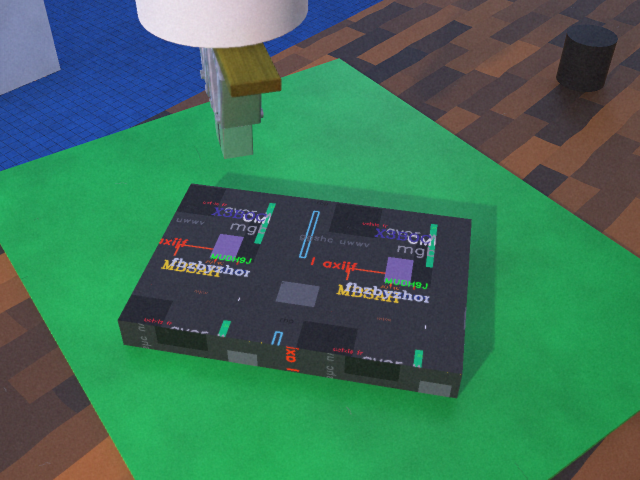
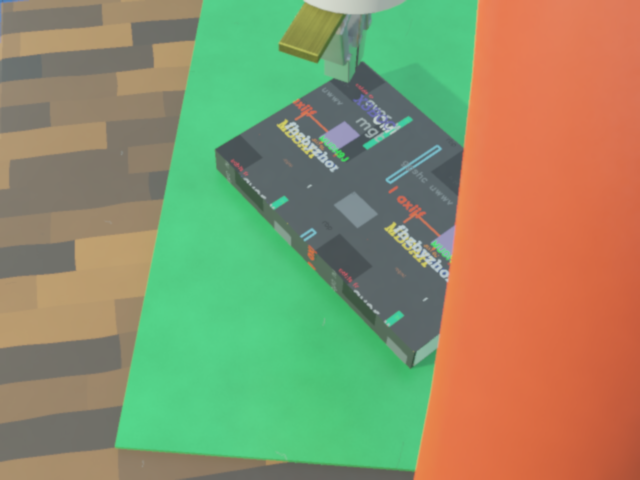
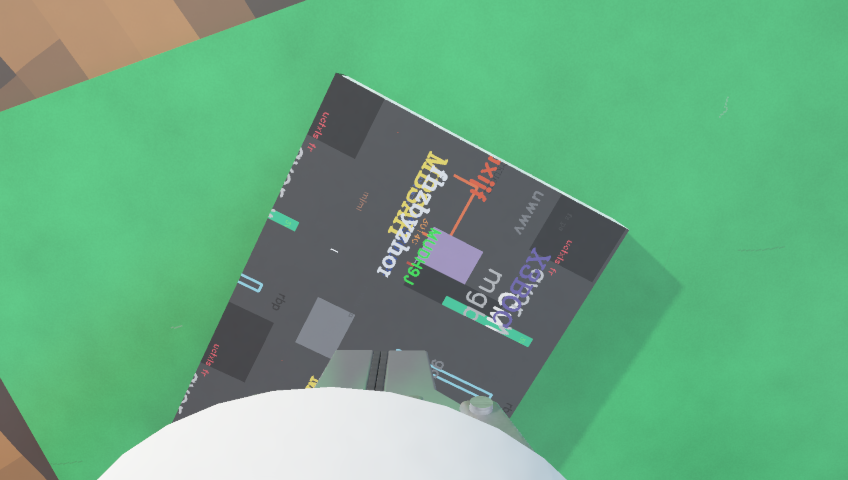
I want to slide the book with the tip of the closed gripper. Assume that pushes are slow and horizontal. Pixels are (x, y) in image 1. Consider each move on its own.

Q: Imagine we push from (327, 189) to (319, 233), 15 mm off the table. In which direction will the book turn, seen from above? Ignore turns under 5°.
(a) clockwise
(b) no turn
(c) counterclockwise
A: b

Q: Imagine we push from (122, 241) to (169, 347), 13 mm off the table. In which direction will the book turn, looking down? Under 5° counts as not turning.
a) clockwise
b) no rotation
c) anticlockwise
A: c

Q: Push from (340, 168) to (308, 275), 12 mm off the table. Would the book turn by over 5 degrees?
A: No

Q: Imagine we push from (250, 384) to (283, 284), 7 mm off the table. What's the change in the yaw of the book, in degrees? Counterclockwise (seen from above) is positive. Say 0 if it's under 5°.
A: -16

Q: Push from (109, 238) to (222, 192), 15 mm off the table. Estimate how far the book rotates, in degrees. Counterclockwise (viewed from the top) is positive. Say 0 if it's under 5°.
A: -19

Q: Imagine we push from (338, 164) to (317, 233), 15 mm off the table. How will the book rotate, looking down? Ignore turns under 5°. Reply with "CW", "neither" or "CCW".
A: neither
